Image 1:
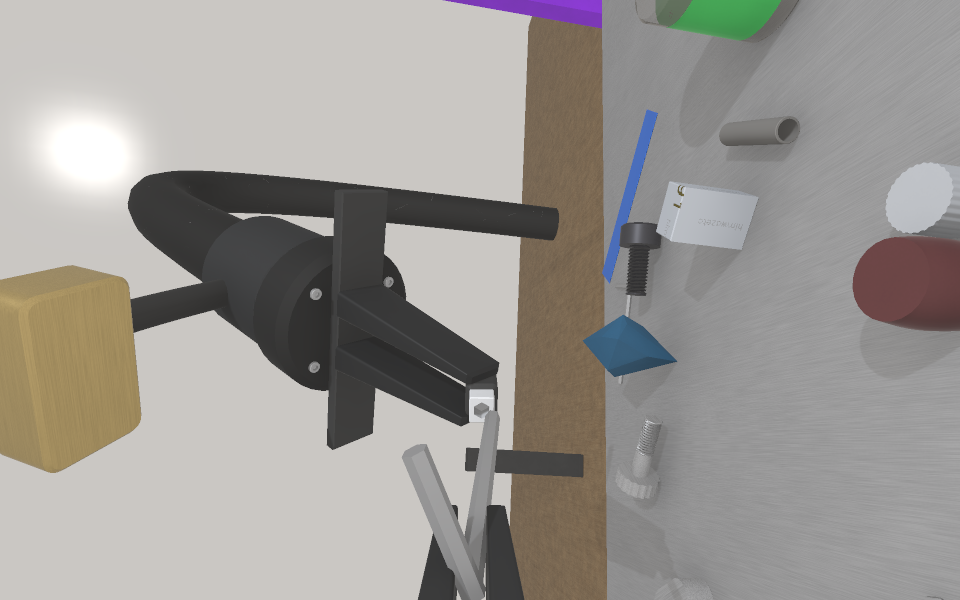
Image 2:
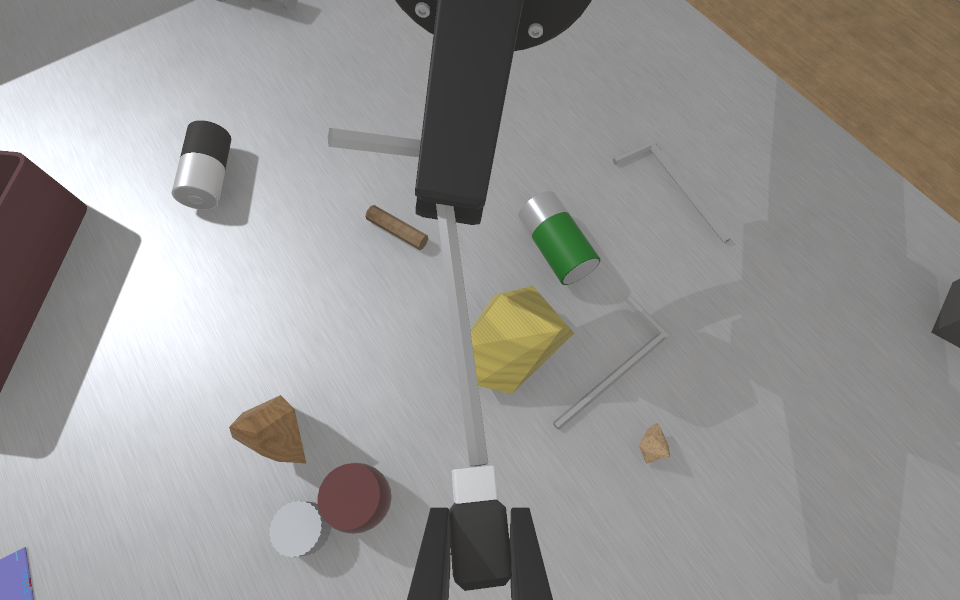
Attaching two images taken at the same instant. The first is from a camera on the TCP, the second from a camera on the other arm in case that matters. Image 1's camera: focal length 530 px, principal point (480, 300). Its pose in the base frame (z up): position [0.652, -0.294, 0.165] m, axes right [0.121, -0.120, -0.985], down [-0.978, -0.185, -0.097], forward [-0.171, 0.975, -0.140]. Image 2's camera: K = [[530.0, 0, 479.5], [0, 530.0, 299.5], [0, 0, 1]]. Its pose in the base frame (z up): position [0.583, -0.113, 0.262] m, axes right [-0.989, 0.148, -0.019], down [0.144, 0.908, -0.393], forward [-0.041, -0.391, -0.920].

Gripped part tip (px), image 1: (492, 416)
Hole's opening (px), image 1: (481, 410)
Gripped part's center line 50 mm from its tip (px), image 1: (481, 495)
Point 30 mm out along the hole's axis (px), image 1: (482, 455)
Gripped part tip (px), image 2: (479, 465)
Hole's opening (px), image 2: (472, 467)
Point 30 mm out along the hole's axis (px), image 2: (461, 339)
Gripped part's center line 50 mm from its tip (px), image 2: (452, 261)
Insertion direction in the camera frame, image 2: [0.10, 0.95, -0.29]
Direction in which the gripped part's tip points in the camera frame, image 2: [0.14, 0.97, -0.20]
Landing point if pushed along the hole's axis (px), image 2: (479, 466)
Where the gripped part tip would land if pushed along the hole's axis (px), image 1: (492, 416)
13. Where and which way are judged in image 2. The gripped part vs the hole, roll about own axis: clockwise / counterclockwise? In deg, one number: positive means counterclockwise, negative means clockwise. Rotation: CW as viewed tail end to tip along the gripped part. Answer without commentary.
21
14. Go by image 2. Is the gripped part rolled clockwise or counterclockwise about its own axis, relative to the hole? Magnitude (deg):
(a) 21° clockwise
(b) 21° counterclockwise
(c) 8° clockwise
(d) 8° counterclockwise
b
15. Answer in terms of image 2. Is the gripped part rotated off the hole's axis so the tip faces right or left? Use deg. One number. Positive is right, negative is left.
2
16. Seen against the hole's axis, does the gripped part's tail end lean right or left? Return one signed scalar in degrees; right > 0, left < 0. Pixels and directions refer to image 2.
-2
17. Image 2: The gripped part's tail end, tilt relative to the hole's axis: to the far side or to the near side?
Near side
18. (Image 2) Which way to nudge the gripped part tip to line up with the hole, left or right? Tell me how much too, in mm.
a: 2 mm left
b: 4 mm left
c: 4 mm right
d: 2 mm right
a
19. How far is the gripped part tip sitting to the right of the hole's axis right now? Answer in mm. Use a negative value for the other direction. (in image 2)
2
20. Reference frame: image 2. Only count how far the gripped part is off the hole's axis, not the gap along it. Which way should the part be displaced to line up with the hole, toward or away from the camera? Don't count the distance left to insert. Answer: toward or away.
toward
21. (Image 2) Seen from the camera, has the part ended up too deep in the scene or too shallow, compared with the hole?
Too deep
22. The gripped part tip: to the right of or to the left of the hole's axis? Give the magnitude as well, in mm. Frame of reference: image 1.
Right, 4 mm
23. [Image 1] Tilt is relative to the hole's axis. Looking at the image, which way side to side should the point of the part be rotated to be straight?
Left
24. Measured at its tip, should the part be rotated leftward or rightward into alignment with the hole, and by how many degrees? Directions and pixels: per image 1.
Leftward, 5°
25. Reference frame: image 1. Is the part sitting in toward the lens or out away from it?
out
